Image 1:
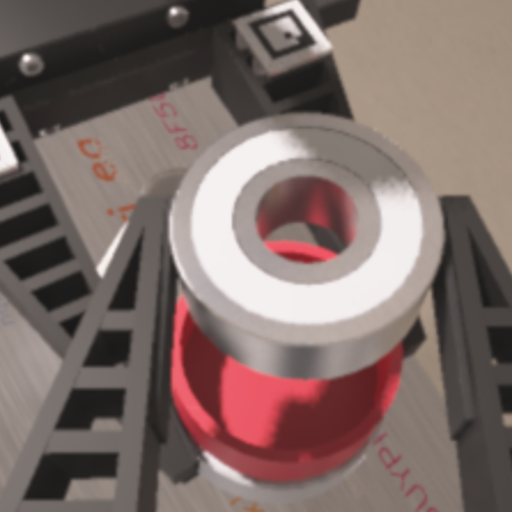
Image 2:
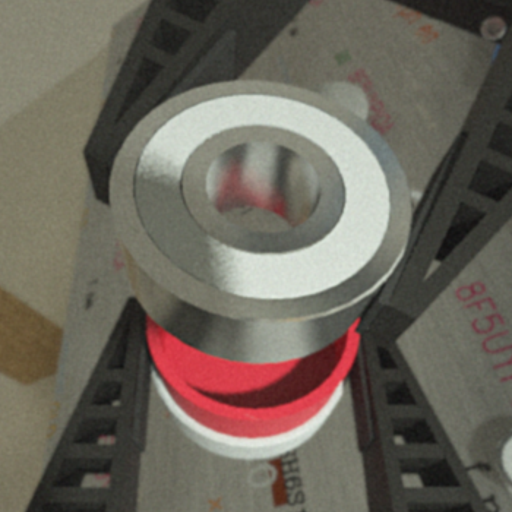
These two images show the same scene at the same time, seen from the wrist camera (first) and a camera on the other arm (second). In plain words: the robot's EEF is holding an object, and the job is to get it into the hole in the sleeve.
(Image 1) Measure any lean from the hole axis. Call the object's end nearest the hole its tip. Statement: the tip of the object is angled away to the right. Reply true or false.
true

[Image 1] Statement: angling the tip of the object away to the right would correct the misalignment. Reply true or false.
false

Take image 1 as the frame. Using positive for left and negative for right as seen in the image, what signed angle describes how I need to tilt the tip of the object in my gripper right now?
4°

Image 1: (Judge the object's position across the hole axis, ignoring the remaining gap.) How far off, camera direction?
2.5 mm too far from the camera.

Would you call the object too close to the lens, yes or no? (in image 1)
No

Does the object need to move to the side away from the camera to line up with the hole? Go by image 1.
No
